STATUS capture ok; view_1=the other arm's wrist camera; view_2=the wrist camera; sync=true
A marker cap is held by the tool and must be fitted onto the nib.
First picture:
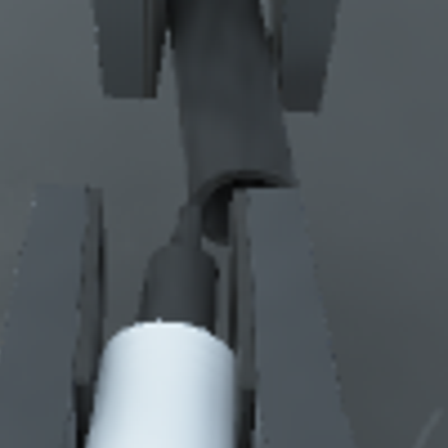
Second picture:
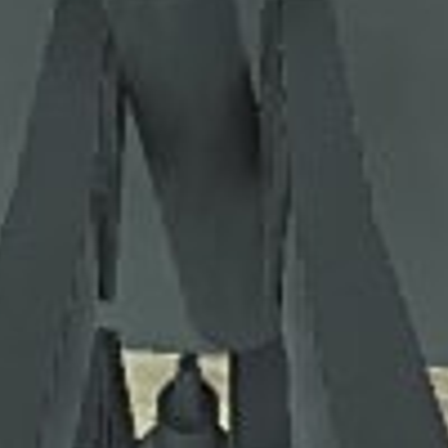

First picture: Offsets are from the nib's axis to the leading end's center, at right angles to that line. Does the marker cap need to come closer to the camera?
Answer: Yes.

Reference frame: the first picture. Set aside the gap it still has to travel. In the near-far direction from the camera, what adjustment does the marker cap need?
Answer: Move it nearer the camera.

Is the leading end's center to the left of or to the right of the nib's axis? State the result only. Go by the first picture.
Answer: right

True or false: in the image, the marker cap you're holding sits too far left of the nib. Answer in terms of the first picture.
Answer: False

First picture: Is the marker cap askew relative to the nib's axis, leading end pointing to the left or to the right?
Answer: right

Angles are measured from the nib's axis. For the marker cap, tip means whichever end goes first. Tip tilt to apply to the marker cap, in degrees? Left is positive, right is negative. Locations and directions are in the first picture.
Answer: +10°
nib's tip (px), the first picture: (190, 212)
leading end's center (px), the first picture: (245, 209)
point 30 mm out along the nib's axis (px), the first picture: (212, 37)
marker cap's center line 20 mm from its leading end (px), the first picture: (226, 91)
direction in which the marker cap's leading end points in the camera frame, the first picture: [0.06, 0.52, -0.85]
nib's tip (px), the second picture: (188, 361)
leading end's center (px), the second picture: (241, 302)
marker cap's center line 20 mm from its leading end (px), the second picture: (213, 184)
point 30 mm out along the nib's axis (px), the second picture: (191, 182)
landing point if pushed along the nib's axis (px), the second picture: (239, 329)
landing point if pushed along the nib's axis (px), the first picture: (242, 243)
